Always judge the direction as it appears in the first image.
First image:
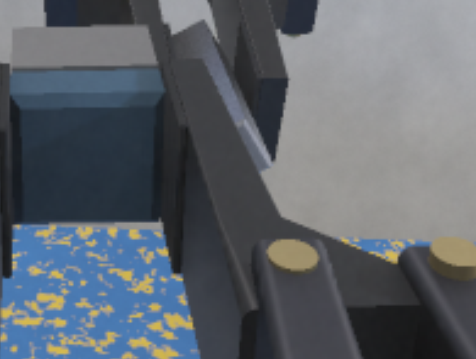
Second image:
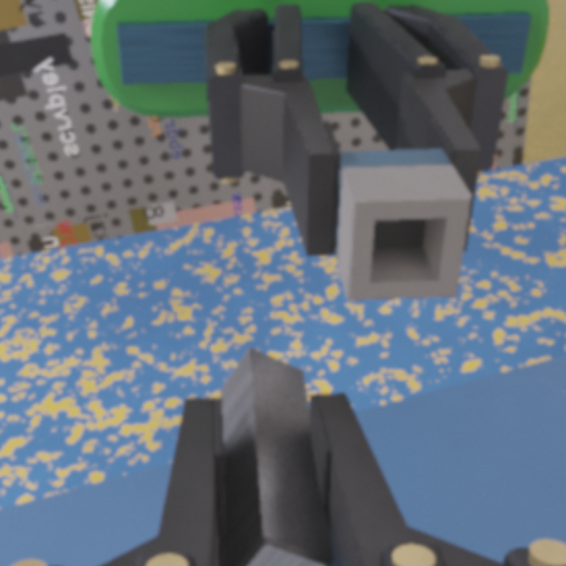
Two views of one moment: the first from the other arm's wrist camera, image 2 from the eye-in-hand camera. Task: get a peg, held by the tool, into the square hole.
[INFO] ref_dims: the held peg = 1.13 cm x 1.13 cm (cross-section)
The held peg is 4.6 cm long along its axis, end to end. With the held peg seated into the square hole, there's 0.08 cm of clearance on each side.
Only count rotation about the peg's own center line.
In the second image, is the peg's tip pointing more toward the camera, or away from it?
Away

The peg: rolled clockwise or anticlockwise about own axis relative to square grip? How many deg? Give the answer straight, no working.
Anticlockwise, 30 degrees
